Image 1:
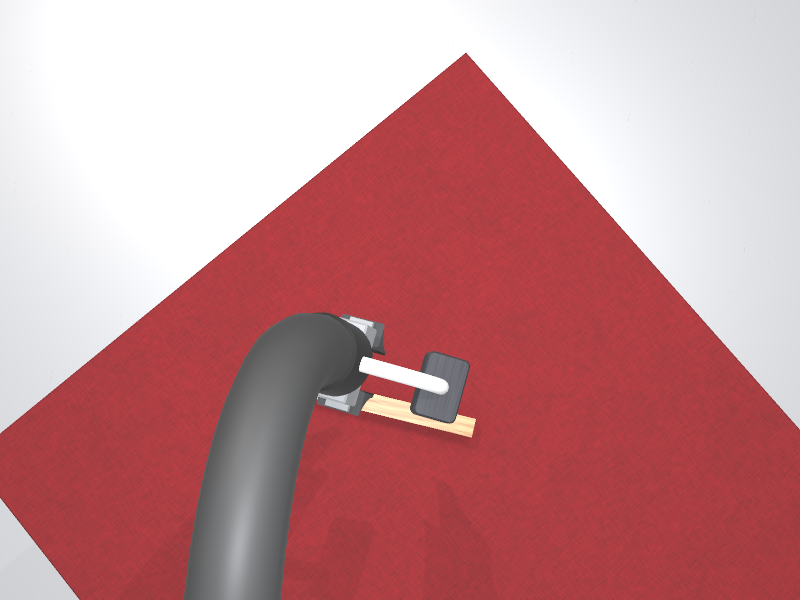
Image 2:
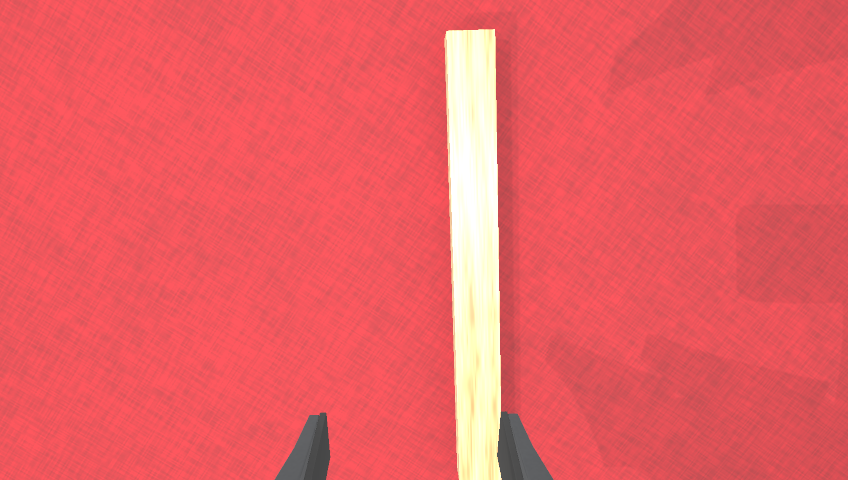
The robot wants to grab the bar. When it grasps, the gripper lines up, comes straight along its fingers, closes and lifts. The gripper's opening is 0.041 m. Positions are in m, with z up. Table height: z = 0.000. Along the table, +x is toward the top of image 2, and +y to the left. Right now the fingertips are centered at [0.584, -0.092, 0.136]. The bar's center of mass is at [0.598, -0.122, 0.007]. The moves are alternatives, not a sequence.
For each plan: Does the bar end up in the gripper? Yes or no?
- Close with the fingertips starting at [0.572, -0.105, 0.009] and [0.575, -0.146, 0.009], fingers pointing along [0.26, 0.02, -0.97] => Yes
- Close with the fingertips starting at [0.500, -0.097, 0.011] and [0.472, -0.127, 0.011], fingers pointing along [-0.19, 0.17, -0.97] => No
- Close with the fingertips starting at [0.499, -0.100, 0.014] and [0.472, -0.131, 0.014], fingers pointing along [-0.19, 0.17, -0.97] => No
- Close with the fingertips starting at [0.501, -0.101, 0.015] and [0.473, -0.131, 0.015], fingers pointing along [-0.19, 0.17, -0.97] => No
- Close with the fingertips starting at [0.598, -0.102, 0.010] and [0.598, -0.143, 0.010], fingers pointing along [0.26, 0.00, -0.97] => Yes
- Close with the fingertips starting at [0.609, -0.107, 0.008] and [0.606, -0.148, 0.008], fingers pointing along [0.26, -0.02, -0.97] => Yes
